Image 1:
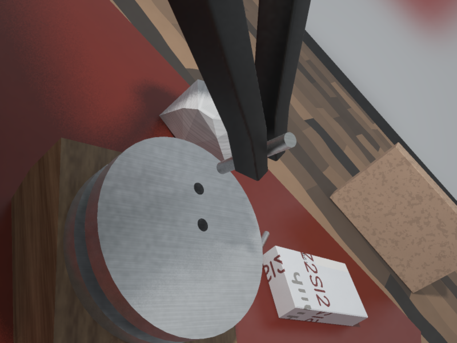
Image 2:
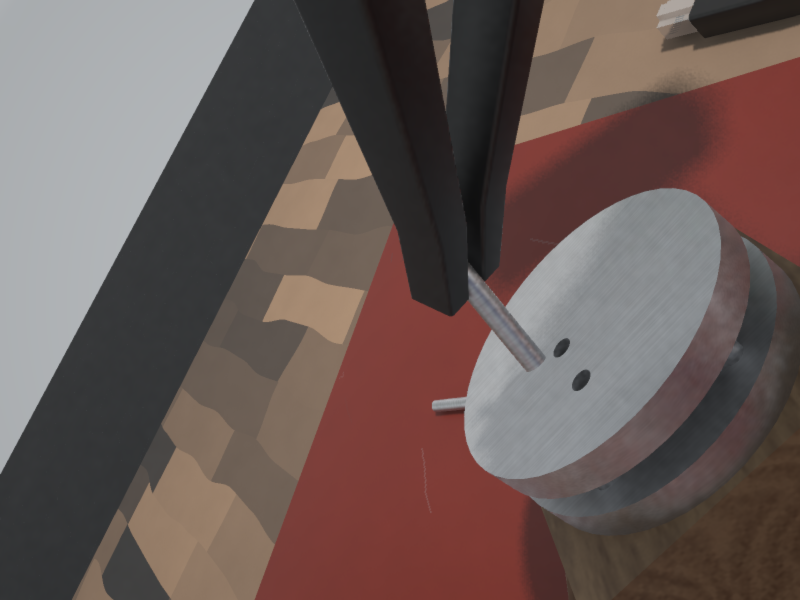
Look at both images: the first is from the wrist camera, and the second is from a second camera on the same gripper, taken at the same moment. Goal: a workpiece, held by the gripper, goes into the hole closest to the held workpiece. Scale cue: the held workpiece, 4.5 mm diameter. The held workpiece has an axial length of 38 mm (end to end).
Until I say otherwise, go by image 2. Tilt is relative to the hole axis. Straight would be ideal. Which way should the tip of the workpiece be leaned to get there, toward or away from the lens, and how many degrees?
Away from the lens, 9°
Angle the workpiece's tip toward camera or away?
away
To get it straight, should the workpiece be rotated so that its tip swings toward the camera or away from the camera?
Away from the camera
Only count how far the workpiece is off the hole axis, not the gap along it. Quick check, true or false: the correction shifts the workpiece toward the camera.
False
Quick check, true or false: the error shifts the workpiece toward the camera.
True
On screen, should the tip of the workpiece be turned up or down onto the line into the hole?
up
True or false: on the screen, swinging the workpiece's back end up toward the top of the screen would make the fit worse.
True
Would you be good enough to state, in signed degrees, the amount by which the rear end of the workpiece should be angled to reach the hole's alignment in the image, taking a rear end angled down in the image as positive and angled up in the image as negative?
+14°
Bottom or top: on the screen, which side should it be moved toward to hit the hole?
top
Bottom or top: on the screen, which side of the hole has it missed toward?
bottom
